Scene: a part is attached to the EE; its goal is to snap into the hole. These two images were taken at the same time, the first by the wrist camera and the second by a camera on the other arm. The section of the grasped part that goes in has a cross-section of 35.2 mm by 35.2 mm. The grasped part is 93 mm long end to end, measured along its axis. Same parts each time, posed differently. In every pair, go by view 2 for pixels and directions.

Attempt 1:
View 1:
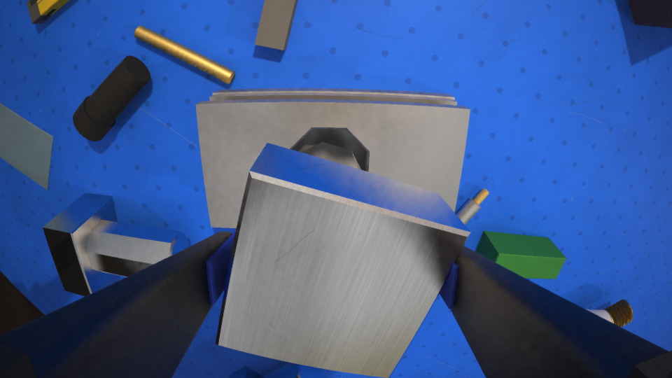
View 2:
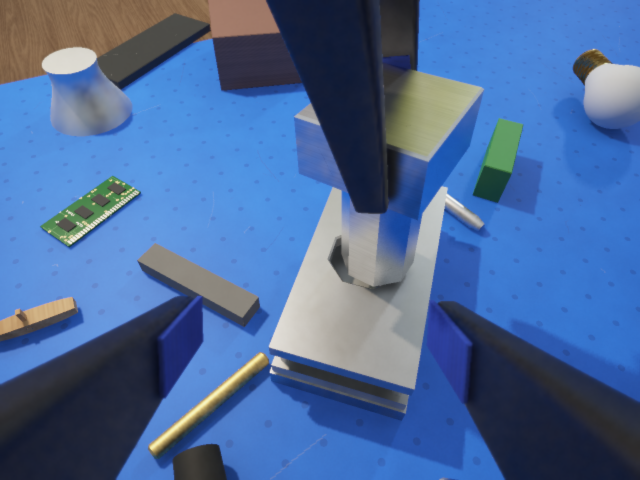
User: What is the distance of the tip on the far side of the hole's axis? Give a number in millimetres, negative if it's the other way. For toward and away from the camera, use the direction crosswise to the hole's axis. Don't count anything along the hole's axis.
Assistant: -1.8

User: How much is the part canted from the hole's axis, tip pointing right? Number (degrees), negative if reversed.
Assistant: 4
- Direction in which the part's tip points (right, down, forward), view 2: [0.03, 0.68, 0.73]

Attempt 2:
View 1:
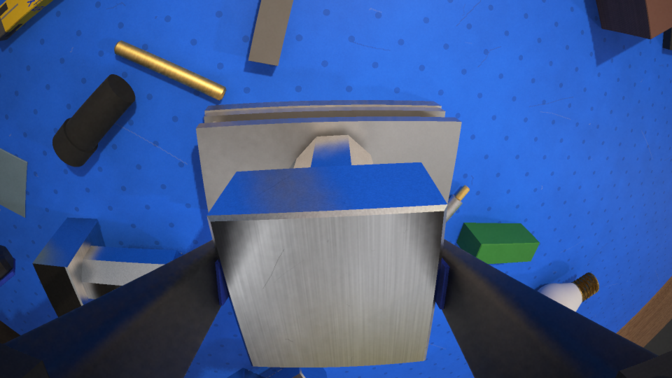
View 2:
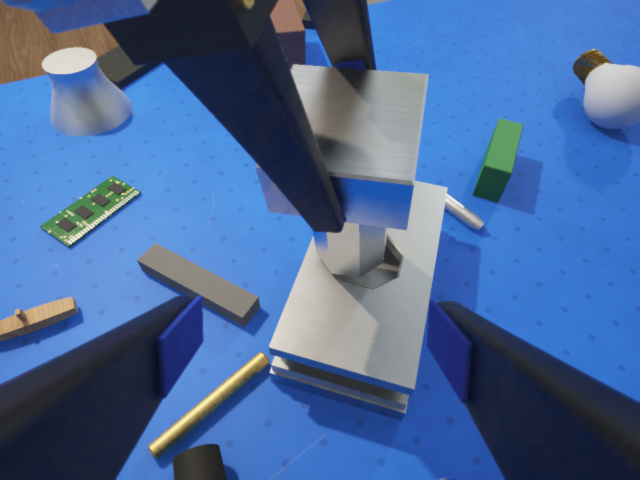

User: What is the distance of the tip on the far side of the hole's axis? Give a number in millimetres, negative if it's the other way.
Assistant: 1.3

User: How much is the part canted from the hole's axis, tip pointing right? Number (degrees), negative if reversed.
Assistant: 4
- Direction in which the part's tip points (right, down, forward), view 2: [0.08, 0.52, 0.85]

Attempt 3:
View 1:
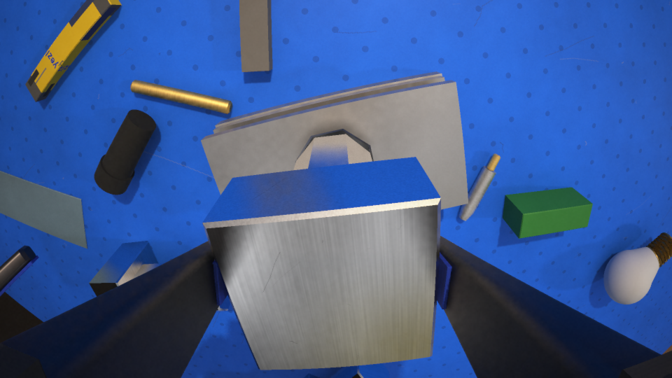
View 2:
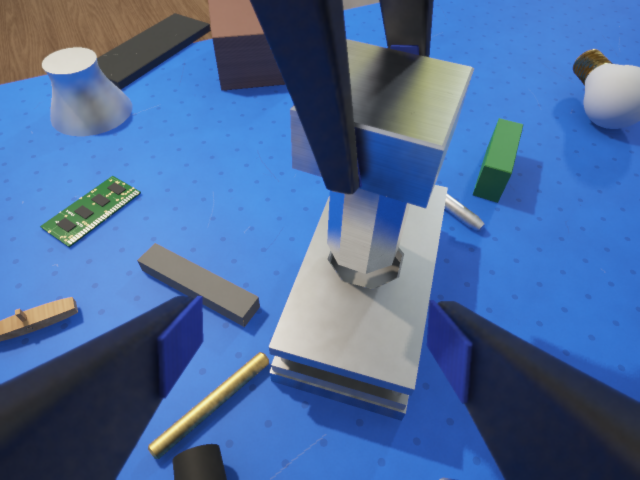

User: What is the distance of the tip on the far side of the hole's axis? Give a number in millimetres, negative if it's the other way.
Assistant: 0.3

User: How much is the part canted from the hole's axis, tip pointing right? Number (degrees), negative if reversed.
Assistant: 0
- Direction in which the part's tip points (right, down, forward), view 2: [-0.02, 0.63, 0.78]

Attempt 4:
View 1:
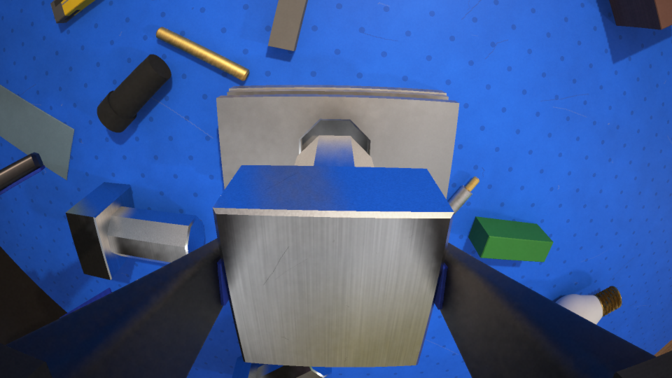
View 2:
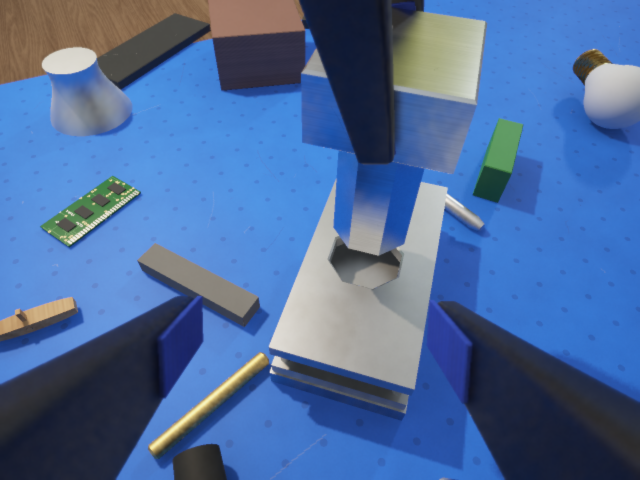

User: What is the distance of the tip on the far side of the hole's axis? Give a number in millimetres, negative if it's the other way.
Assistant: 0.0

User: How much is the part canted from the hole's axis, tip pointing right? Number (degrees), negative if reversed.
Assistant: 0
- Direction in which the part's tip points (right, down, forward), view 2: [-0.02, 0.63, 0.78]
